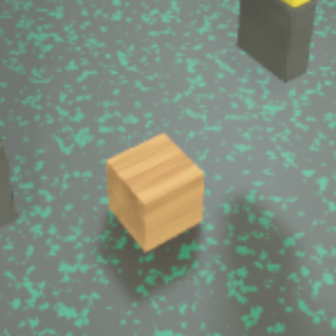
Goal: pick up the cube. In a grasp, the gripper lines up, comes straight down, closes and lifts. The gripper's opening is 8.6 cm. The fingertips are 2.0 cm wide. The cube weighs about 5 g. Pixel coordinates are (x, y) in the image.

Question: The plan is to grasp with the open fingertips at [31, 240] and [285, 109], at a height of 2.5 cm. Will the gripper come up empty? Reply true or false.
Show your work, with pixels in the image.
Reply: Way in: clear.
Between the pads: nothing. They close 0.5 cm short of it.
Answer: true
